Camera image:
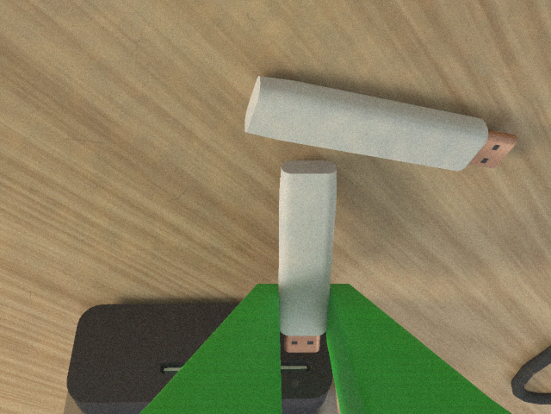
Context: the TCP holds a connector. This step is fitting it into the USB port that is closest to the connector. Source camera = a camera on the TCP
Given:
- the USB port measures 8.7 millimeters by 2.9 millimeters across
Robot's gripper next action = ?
Tilt the connector's back end 8.3° to the right and 18.6° toward the viewer, pivoting on its tip. Turn it 2.9° anticlockwise, as seen from its back end. Move the connector 0.8 mm to the left. Then guide it straight in.
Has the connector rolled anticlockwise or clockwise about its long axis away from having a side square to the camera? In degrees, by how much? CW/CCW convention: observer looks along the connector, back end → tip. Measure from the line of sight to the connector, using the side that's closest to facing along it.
Anticlockwise, 4.2°
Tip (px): [301, 349]
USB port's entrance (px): [293, 366]
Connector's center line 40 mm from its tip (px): [307, 205]
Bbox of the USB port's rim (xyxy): [276, 360, 311, 372]
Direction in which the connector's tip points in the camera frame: [0.00, 0.85, 0.53]
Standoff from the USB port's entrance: 10.6 mm
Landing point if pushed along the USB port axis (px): [297, 366]
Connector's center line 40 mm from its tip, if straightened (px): [324, 258]
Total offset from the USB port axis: 0.9 mm
